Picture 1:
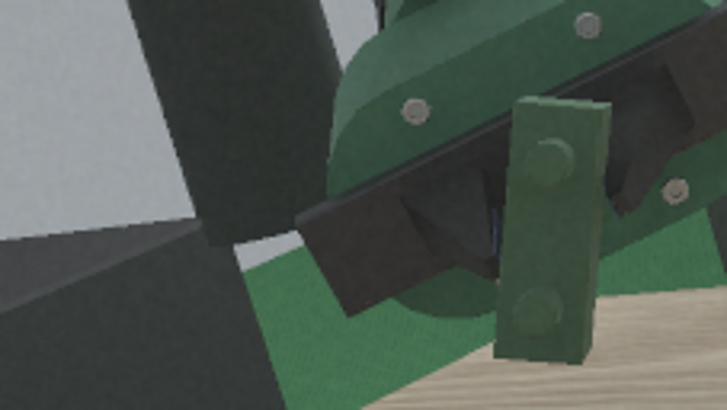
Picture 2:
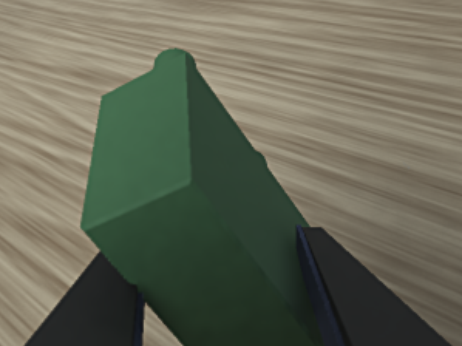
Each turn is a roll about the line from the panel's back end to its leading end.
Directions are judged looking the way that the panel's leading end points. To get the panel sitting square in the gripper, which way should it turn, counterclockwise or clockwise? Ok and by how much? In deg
32° clockwise
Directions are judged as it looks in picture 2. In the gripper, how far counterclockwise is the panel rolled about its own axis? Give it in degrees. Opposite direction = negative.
32
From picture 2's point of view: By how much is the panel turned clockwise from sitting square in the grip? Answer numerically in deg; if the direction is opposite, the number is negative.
-32
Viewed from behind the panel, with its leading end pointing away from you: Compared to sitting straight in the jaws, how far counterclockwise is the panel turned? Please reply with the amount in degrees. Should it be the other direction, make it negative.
32
